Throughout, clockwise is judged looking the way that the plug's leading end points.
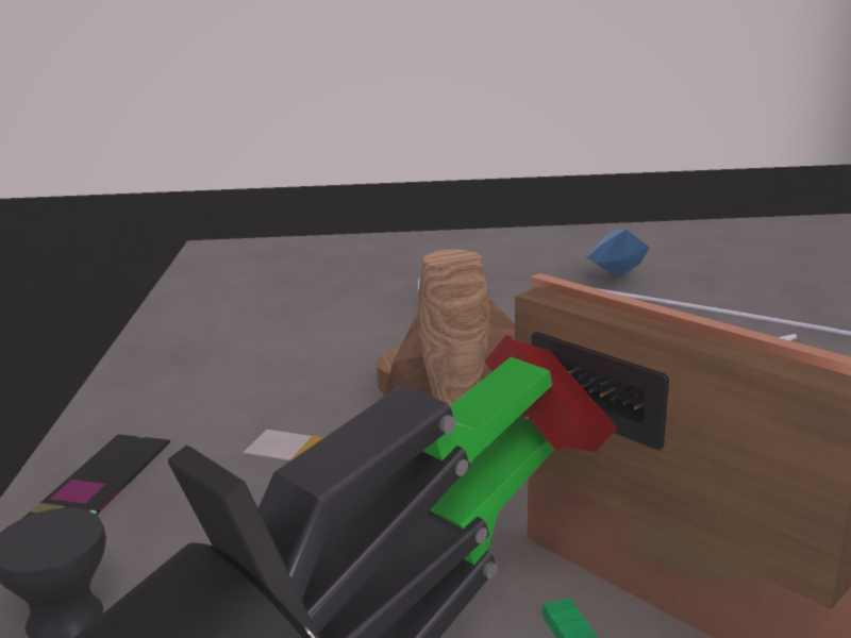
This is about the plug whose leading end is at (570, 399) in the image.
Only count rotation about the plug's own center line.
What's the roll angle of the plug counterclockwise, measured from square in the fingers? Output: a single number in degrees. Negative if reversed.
-25
